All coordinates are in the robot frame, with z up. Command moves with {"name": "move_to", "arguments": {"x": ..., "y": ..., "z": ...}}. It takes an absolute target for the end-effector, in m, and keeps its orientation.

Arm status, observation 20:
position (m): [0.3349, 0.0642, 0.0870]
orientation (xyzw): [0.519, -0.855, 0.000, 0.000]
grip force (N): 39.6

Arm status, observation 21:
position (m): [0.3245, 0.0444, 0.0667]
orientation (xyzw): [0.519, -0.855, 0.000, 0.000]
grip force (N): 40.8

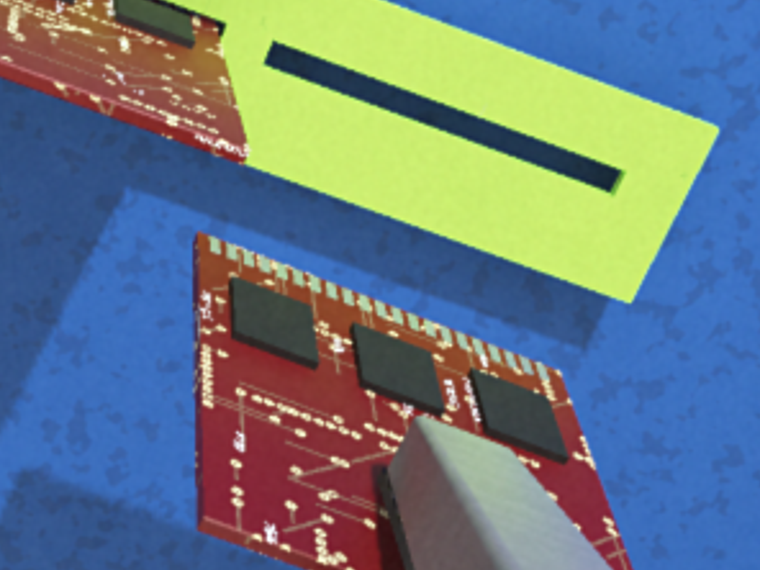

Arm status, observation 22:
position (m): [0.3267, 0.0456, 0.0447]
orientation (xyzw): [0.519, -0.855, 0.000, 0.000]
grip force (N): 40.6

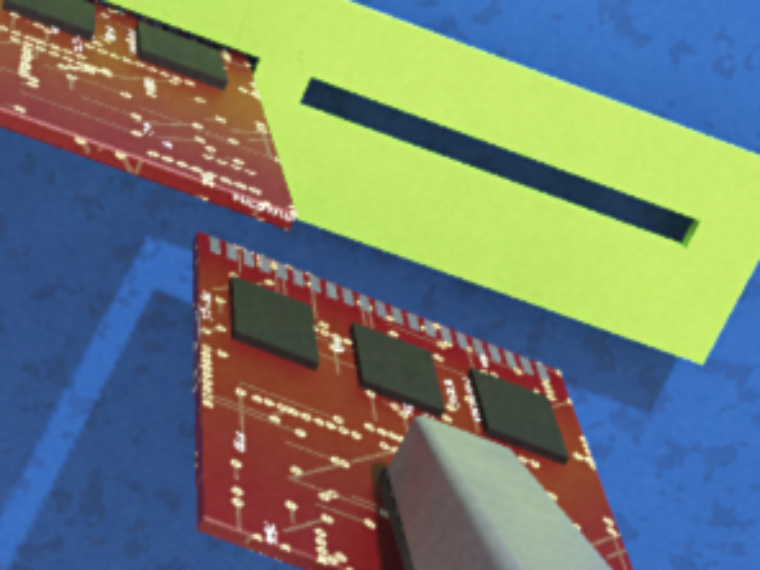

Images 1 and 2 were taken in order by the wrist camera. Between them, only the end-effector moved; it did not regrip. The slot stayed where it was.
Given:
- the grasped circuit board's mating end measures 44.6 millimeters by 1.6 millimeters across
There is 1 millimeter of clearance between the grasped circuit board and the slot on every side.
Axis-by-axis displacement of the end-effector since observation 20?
[-0.0082, -0.0186, -0.0423]
